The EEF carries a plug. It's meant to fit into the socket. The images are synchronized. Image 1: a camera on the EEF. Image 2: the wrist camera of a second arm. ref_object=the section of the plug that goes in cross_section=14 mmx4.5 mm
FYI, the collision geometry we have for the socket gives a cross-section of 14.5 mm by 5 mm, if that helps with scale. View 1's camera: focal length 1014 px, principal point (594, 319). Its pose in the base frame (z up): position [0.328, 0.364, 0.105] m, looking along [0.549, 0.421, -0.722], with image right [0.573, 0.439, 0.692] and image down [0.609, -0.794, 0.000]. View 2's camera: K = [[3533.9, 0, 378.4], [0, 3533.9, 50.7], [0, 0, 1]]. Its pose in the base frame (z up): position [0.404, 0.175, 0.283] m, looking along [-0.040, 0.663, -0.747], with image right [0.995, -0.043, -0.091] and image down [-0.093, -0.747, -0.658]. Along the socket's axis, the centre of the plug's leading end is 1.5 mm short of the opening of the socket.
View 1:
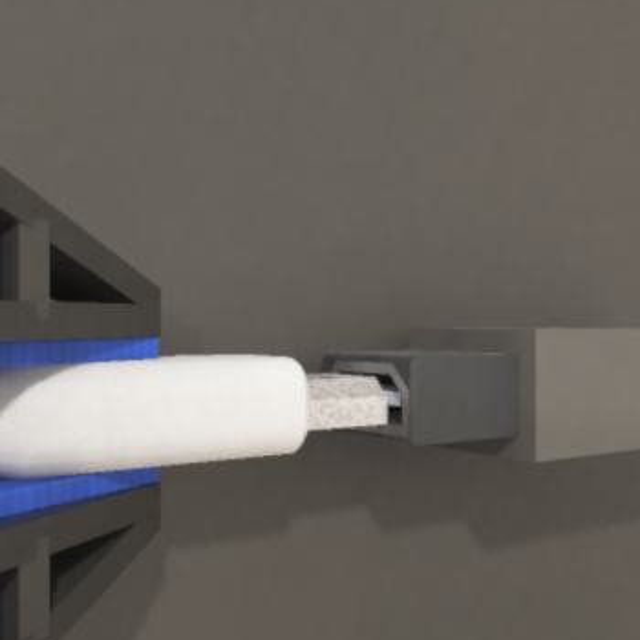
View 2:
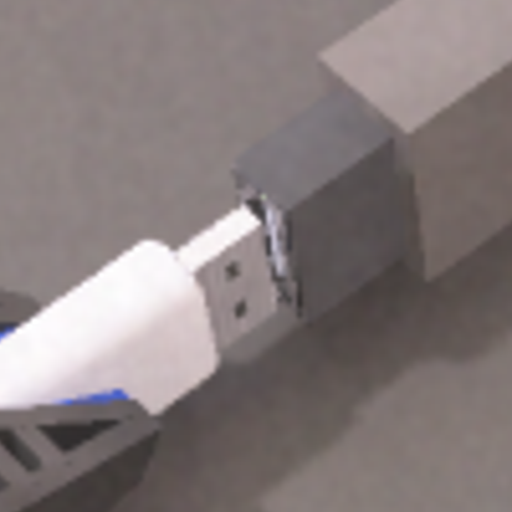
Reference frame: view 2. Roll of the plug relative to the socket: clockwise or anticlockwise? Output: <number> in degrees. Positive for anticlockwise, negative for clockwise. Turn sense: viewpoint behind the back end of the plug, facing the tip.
0
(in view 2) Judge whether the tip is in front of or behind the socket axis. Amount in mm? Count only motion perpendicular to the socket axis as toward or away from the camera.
0.0 mm
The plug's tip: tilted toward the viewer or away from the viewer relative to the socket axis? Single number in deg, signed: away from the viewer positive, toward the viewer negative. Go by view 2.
0
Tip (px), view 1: (351, 396)
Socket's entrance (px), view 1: (363, 396)
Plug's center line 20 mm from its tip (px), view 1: (153, 408)
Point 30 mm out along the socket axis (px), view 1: (49, 415)
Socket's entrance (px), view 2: (268, 245)
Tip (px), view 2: (256, 253)
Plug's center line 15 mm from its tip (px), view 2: (135, 338)
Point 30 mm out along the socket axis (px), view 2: (23, 418)
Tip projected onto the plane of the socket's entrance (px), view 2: (267, 244)
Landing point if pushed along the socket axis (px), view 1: (363, 396)
